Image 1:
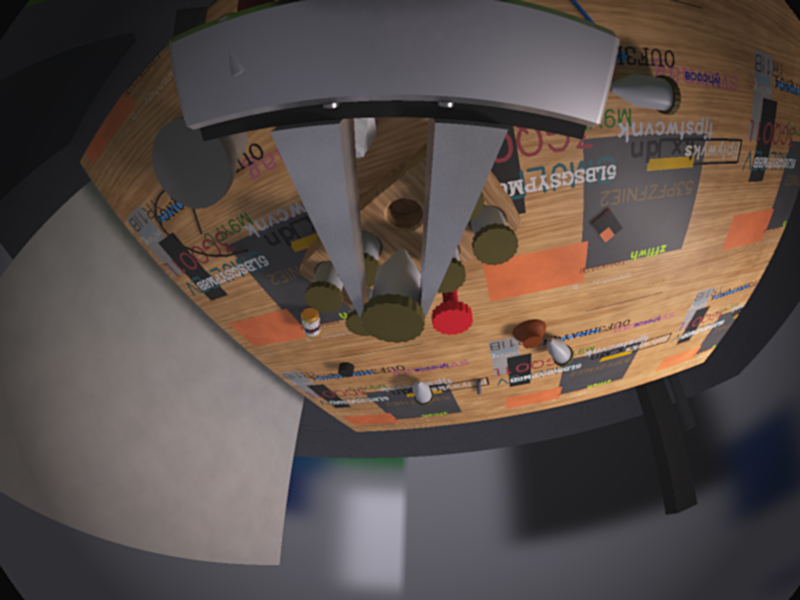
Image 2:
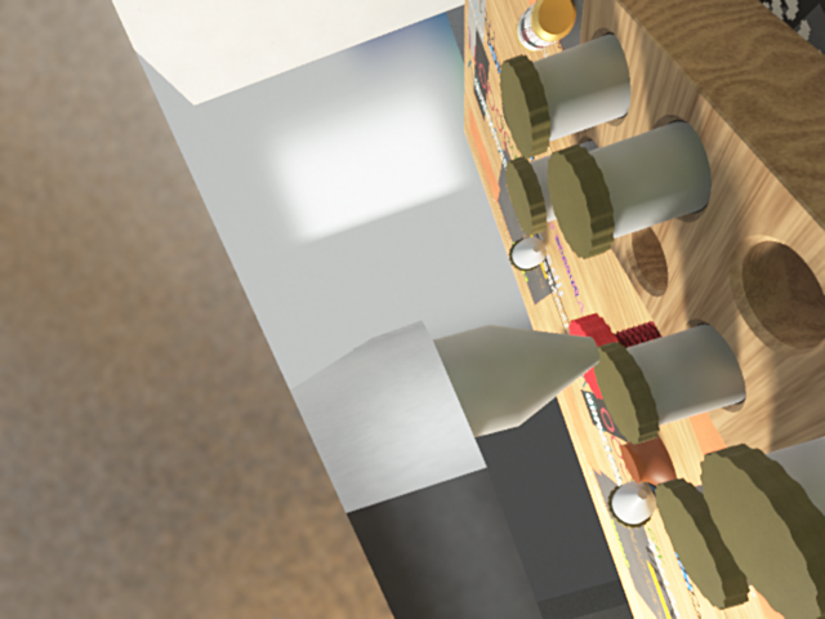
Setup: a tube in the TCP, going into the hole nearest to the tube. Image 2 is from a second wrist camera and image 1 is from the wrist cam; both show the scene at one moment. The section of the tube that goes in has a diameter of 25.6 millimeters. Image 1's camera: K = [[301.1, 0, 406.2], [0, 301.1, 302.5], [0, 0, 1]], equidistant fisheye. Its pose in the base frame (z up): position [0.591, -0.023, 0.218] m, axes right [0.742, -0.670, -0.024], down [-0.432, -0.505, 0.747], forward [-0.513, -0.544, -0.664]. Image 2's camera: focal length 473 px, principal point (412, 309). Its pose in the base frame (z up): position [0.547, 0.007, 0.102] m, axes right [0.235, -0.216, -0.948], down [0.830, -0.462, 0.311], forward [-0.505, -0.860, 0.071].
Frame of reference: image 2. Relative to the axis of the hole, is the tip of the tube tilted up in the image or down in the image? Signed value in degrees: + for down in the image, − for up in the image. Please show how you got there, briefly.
Tip at (594, 349)
30 mm back along its center line: (475, 381)
If it were straight, that would be at (476, 386)
The difference has a component of 5.1 px up in the image
At about 4.09 px/mm, that's 5.1 / 4.09 = 1.2 mm
Its tail end leans asin(1.2 / 30) = 2° that way, so its tip points down in the image
=> 2

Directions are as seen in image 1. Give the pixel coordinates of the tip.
(401, 252)

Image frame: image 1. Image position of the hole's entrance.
(404, 215)

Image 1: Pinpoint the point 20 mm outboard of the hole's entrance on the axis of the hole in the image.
(403, 230)

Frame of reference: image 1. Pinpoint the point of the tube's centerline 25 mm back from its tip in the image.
(398, 280)

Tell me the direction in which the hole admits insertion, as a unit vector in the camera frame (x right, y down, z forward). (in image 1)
[0.02, -0.75, 0.66]

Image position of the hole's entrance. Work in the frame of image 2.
(773, 297)

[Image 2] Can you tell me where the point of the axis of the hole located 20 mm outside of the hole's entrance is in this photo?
(689, 323)

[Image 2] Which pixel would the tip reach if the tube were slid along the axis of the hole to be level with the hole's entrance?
(769, 294)

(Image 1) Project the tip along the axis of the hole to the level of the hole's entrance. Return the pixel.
(404, 216)
